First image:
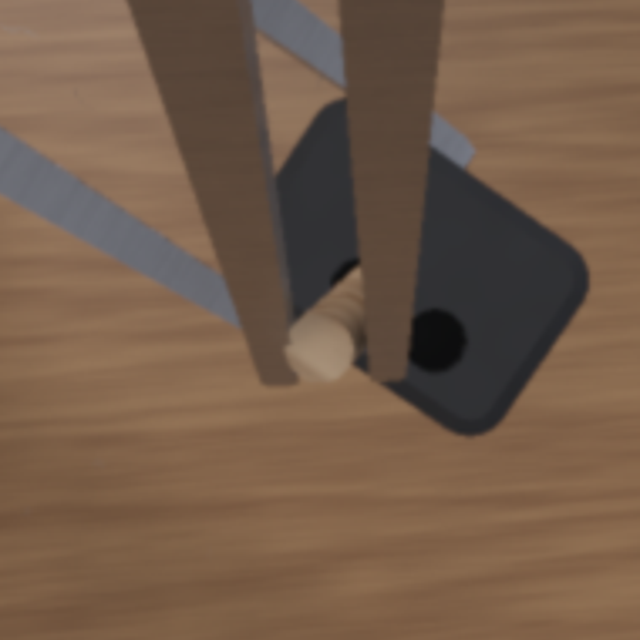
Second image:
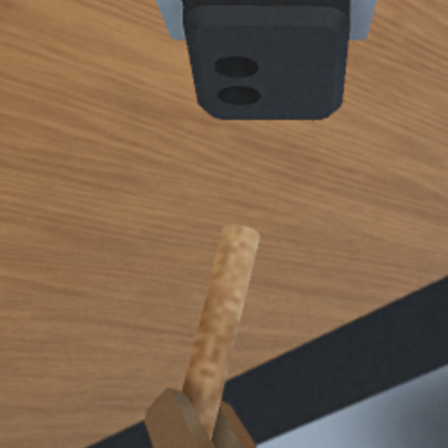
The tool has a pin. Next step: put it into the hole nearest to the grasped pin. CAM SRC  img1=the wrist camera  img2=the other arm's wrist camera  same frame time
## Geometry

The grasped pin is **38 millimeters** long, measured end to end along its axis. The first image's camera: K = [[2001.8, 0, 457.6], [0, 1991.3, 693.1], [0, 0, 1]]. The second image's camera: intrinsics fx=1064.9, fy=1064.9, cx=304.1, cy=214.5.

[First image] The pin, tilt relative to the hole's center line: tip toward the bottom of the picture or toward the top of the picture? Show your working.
Tip at (380, 286)
30 mm back along its center line: (333, 333)
If it were straight, that would be at (377, 282)
The difference has a component of 51.0 px toward the bottom of the picture
At about 10.99 px/mm, that's 51.0 / 10.99 = 4.6 mm
Its rear end leans asin(4.6 / 30) = 9° that way, so its tip points toward the top of the picture
Answer: up

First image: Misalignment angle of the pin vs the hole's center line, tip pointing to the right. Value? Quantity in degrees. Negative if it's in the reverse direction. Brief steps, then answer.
Tip at (380, 286)
30 mm back along its center line: (333, 333)
If it were straight, that would be at (377, 282)
The difference has a component of 44.1 px to the left
At about 10.86 px/mm, that's 44.1 / 10.86 = 4.1 mm
Its rear end leans asin(4.1 / 30) = 8° that way, so its tip points to the right
Answer: 8

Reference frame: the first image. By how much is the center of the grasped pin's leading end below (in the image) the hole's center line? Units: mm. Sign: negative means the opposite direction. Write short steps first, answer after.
Tip at (380, 286), hole at (361, 290)
Gap along the axis ≈ 29.1 mm
Pushed straight in, it lands at (382, 289)
Its miss has a component of 0.4 px toward the top of the picture
Scale that way ≈ 8.4 px/mm
Offset = 0.4 / 8.4 = 0.0 mm
Answer: 0.0
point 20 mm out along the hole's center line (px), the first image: (358, 288)
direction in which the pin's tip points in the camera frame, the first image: [0.11, -0.34, 0.94]
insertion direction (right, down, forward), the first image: [-0.03, -0.19, 0.98]
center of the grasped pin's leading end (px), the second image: (241, 232)
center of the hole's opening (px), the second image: (236, 67)
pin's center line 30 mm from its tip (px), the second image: (197, 411)
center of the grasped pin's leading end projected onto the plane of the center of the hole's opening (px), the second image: (245, 72)
